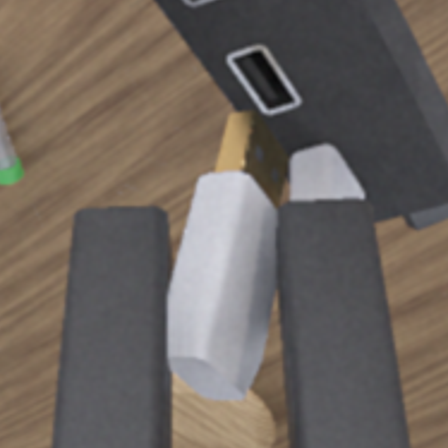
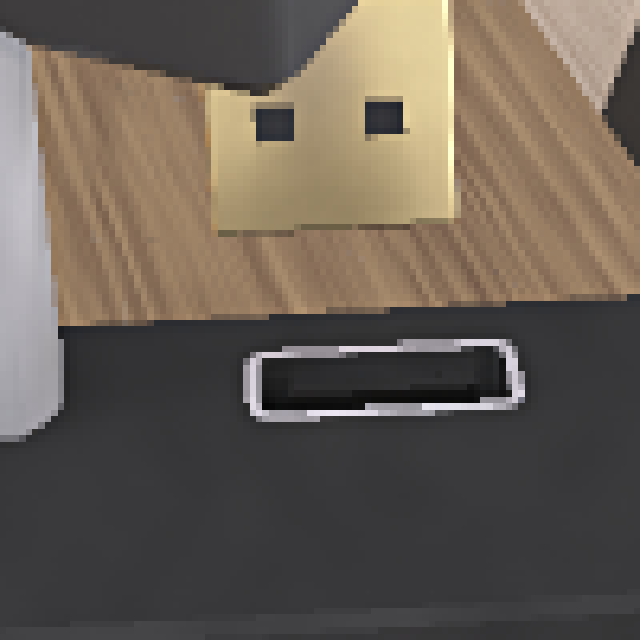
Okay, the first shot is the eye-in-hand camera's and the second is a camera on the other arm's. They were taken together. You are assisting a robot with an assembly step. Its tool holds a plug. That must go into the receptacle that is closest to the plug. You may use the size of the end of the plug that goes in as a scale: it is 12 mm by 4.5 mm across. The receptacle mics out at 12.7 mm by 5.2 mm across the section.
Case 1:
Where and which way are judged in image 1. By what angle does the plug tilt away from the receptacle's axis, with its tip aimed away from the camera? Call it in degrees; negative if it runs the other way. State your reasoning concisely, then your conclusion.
If it were straight, the plug would be seen about 48° from end-on
It's seen about 54° from end-on
Its back end leans 54 - 48 = 6° farther from the camera, so its tip points closer to the camera
Answer: -6
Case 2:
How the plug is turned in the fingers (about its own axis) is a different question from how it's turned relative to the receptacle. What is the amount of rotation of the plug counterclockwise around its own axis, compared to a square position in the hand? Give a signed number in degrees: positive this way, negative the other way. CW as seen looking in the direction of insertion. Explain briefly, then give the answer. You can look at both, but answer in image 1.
Across its tip, its midline runs from (247, 137) to (274, 133)
Square in the fingers, that would run from (245, 133) to (275, 138)
So it's rolled about 27° counterclockwise
Answer: 27
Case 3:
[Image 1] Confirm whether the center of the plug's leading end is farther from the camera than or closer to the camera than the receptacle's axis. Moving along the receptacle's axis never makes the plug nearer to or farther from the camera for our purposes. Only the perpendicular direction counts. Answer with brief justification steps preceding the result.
Image 1: tip at (260, 135), receptacle at (264, 80)
Image 2: tip at (334, 215), receptacle at (383, 379)
Let g be the gap along the axis, d the offset away from image 1's camera, and s the offset to the right in image 1
s ≈ -0.1 mm
In image 1 it looks 8.2 mm out along the axis: 0.71 g + 0.71 d = 8.2
In image 2 it looks -2.3 mm across the axis (right is positive): -0.9 d - 0.43 s = -2.3
Solving: g = 8.9 mm, d = 2.6 mm
Answer: farther
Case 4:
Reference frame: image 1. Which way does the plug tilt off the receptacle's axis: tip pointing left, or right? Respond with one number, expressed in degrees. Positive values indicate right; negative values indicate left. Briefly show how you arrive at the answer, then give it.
Tip at (260, 135)
30 mm back along its center line: (218, 316)
If it were straight, that would be at (249, 311)
The difference has a component of 30.6 px left
At about 7.77 px/mm, that's 30.6 / 7.77 = 3.9 mm
Its back end leans asin(3.9 / 30) = 7° that way, so its tip points right
Answer: 7
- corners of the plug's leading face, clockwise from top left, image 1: (228, 112), (256, 108), (290, 157), (264, 161)
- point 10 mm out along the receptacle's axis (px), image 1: (261, 129)
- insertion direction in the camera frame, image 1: [0.09, -0.73, 0.68]
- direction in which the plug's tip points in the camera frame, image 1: [0.22, -0.77, 0.60]
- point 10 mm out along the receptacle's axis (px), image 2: (379, 208)
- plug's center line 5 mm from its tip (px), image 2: (329, 119)
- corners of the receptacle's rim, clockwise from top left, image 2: (258, 359), (501, 345), (513, 400), (261, 414)
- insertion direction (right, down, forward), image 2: [0.03, 0.85, 0.53]
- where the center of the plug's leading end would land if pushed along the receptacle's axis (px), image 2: (339, 367)
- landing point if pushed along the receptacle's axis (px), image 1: (262, 92)
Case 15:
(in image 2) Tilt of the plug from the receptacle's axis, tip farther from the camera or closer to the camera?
closer
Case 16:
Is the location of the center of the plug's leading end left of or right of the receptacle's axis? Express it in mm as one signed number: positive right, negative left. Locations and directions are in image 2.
-2.3
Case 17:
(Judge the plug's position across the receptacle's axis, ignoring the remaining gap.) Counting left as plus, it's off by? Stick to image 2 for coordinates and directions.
2.3 mm
